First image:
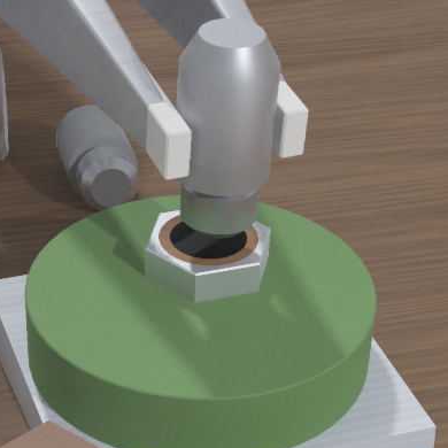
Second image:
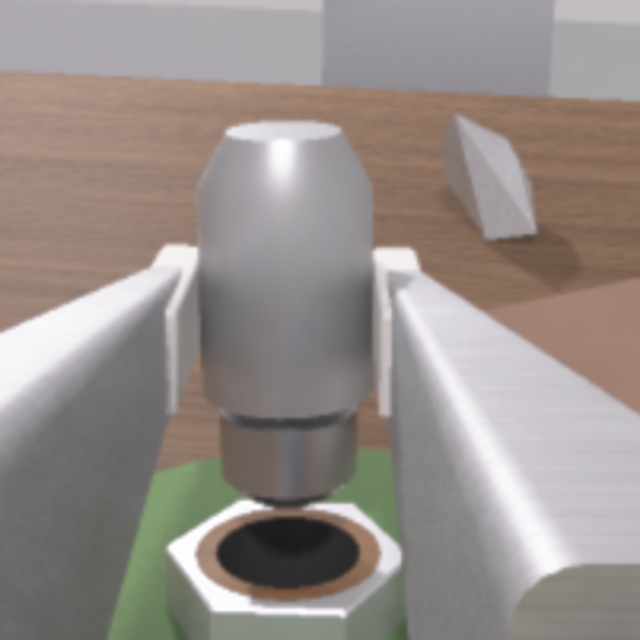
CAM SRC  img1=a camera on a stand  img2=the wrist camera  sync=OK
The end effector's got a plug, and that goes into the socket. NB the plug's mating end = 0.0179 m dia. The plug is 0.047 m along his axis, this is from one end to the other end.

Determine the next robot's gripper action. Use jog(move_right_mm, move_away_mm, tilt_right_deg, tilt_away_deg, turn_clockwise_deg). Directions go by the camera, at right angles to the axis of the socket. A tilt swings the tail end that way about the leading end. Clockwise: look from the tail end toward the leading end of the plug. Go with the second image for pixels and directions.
jog(-0.1, -4.6, 1, 0, 0)
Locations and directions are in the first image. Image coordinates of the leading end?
[217, 223]
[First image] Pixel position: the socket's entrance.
[208, 237]
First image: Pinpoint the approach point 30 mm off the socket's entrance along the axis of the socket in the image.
[213, 124]
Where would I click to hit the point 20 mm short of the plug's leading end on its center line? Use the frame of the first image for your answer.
[223, 147]
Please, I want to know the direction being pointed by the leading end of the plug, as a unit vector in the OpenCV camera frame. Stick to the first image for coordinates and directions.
[-0.03, 0.76, 0.65]
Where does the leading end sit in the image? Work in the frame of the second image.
[289, 486]
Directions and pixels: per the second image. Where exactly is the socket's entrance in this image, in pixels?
[288, 551]
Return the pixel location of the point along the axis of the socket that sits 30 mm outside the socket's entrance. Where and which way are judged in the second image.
[290, 327]
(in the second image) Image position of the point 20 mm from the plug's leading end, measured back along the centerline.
[287, 340]
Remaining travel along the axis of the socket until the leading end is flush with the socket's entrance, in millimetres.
6.7 mm
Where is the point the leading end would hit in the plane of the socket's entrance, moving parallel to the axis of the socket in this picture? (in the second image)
[289, 533]
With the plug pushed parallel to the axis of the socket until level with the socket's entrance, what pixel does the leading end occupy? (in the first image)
[215, 247]
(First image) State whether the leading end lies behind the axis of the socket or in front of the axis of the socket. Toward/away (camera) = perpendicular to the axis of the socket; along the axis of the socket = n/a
In front
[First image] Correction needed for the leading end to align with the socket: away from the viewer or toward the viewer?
Away
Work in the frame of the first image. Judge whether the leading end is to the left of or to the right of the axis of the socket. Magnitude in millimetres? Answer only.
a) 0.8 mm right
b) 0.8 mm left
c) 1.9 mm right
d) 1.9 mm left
c
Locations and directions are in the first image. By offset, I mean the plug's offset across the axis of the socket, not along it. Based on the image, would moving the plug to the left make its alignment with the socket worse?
No
